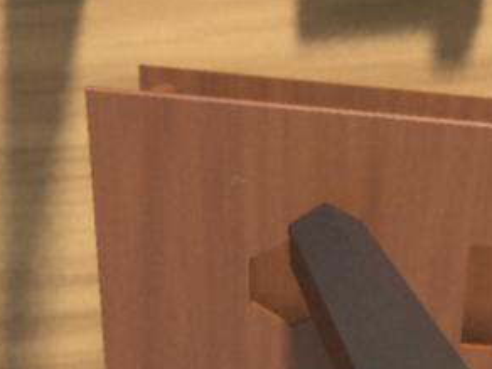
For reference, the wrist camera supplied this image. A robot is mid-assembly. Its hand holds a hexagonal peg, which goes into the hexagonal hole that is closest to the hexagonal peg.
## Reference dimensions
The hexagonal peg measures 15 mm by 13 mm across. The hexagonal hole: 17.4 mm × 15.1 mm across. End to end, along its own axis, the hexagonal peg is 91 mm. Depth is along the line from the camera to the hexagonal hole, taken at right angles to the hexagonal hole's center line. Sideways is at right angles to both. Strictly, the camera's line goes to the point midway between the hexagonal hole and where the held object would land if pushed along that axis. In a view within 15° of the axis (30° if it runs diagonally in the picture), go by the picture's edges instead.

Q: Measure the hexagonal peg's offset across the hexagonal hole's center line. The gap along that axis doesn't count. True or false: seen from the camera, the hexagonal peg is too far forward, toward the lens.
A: True
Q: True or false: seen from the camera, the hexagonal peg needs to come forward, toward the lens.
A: False
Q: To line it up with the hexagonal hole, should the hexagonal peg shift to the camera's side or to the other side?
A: the other side
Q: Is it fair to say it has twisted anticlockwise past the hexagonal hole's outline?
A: Yes
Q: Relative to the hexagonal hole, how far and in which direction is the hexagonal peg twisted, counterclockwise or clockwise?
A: It's twisted 3° counterclockwise.
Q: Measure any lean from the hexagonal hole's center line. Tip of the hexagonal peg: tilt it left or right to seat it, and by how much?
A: Right by 14°
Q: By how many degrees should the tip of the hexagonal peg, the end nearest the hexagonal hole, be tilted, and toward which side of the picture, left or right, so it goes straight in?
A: 14° to the right
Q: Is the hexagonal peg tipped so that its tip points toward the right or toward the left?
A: Its tip points toward the left.
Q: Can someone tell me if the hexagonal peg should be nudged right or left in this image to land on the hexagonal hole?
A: It should be nudged left.
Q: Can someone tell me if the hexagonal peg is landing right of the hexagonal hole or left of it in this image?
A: It's landing right of it.
